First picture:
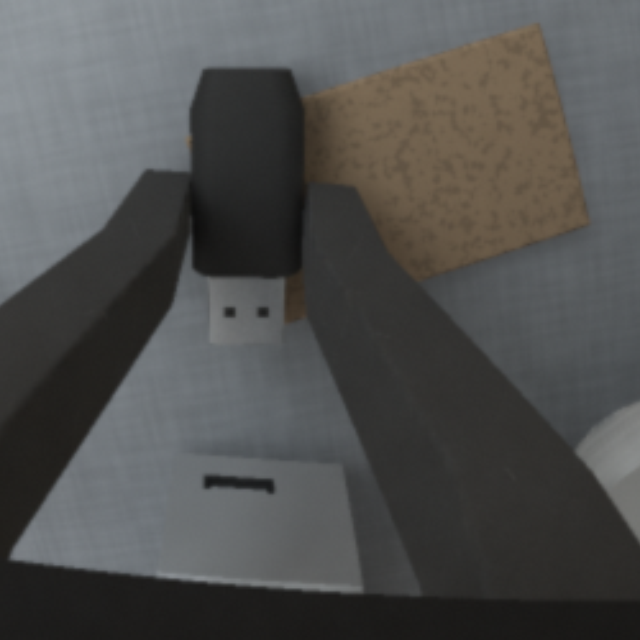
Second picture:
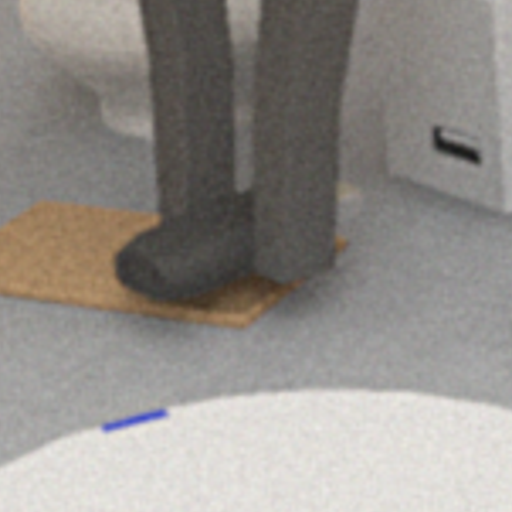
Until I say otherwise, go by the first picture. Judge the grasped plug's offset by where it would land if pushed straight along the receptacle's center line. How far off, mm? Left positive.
1.0 mm
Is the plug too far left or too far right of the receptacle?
left
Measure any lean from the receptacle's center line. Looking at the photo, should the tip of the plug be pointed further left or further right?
It should be pointed further left.
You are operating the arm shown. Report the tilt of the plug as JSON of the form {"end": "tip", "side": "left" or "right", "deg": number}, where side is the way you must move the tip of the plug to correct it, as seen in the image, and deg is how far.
{"end": "tip", "side": "left", "deg": 4}
